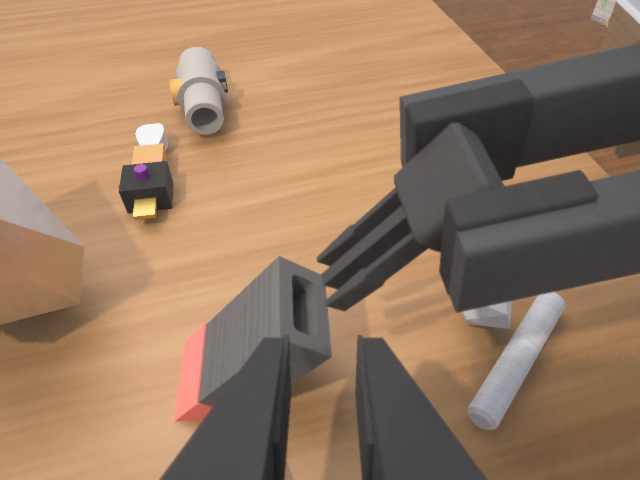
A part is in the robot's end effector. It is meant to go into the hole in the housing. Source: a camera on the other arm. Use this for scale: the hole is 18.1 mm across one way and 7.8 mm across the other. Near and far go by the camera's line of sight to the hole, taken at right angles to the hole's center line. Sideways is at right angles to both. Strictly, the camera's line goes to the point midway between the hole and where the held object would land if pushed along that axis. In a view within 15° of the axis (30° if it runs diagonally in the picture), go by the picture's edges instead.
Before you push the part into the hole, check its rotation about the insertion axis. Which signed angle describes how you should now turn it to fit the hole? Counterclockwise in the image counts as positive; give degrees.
-7°
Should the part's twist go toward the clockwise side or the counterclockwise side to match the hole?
clockwise
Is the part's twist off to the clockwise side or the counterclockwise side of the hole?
counterclockwise
